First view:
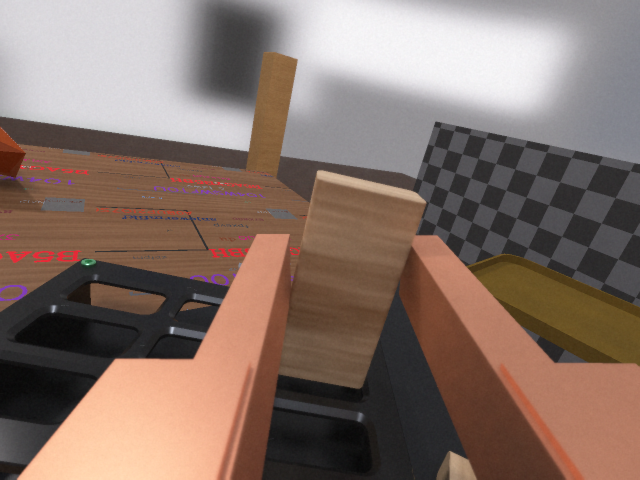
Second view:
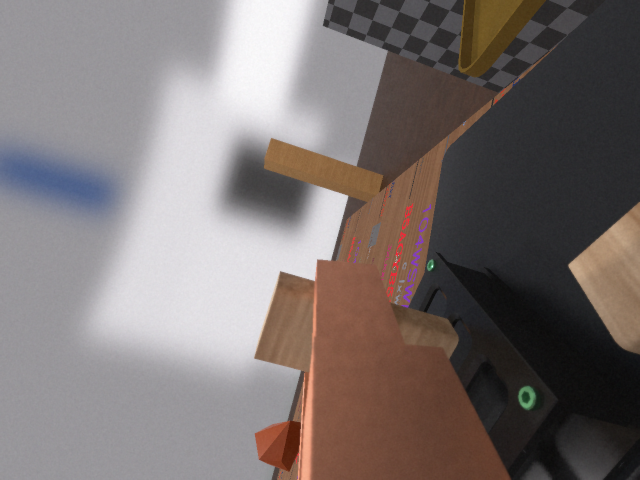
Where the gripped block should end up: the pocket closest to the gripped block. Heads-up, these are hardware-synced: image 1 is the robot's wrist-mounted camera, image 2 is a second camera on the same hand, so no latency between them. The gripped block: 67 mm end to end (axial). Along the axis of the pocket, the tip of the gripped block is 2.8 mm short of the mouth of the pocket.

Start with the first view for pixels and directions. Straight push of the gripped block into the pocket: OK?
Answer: Yes. It's lined up and straight, so push it straight in.
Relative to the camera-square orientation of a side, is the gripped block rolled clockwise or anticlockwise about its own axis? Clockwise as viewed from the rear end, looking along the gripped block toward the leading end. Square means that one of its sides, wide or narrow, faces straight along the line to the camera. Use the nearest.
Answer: anticlockwise
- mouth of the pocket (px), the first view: [317, 373]
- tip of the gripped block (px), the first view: [318, 366]
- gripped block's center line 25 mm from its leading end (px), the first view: [335, 307]
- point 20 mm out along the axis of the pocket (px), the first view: [330, 327]
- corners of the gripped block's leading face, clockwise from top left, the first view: [278, 345], [359, 360], [363, 390], [273, 373]
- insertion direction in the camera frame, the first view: [-0.22, 0.91, 0.35]
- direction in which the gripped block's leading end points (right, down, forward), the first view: [-0.22, 0.91, 0.36]
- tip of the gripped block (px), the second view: [435, 359]
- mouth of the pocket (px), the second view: [442, 361]
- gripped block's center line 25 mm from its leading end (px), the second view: [374, 343]
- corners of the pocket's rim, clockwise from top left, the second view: [453, 313], [471, 341], [430, 411], [418, 379]
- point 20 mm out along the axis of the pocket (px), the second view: [394, 348]
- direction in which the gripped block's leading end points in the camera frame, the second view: [0.95, 0.29, 0.12]
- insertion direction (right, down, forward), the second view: [0.95, 0.29, 0.12]
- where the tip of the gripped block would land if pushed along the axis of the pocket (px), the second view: [441, 361]
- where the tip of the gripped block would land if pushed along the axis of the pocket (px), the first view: [317, 372]
